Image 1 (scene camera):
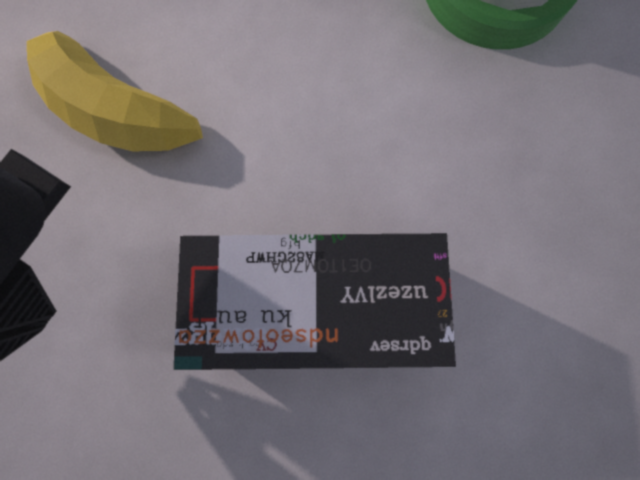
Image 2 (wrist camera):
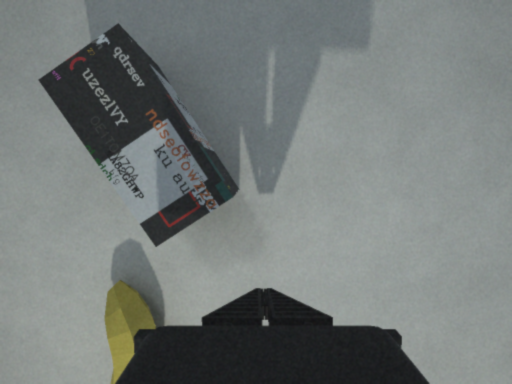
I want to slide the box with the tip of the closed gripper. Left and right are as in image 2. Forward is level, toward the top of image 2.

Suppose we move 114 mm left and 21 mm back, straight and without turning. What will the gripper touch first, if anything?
Nothing

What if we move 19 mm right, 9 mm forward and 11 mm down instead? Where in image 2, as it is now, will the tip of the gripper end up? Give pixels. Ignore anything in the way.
(290, 274)
